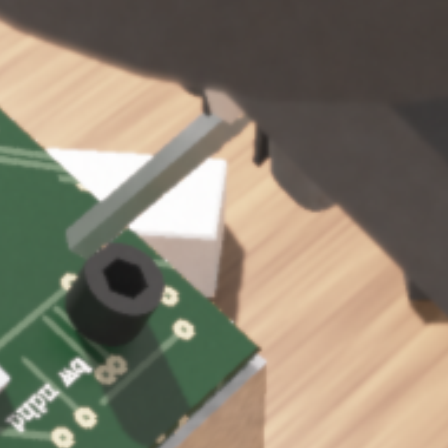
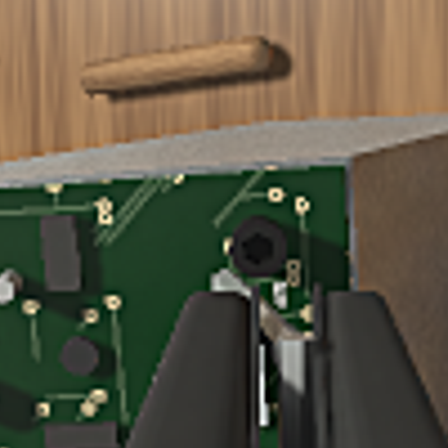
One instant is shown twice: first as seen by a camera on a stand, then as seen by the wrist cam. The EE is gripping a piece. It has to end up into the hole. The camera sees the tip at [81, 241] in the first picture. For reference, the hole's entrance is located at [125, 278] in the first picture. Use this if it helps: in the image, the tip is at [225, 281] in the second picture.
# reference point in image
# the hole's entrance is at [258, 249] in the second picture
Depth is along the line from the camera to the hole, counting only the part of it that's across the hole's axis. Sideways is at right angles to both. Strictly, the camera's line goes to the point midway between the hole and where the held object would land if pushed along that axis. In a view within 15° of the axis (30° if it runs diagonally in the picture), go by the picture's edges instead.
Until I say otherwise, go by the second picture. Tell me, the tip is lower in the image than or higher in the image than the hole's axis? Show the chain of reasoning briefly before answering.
Tip at [225, 281], hole at [258, 249]
Gap along the axis ≈ 3.4 mm
Pushed straight in, it lands at [226, 276]
Its miss has a component of 27.0 px down in the image
Scale that way ≈ 7.98 px/mm
Offset = 27.0 / 7.98 = 3.4 mm
=> Lower
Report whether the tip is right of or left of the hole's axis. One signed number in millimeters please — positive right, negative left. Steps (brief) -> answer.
Tip at [225, 281], hole at [258, 249]
Gap along the axis ≈ 3.4 mm
Pushed straight in, it lands at [226, 276]
Its miss has a component of 31.7 px left
Scale that way ≈ 8.11 px/mm
Offset = 31.7 / 8.11 = 3.9 mm
=> -3.9
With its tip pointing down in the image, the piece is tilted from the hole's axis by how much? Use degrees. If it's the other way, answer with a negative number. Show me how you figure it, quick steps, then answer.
Tip at [225, 281]
30 mm back along its center line: [277, 337]
If it were straight, that would be at [212, 346]
The difference has a component of 7.9 px up in the image
At about 10.57 px/mm, that's 7.9 / 10.57 = 0.7 mm
Its tail end leans asin(0.7 / 30) = 1° that way, so its tip points down in the image
=> 1
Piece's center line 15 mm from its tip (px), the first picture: [174, 163]
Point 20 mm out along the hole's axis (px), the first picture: [214, 141]
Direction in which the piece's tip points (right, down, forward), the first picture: [-0.48, 0.38, 0.79]
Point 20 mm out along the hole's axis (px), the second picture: [256, 281]
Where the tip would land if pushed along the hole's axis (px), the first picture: [67, 264]
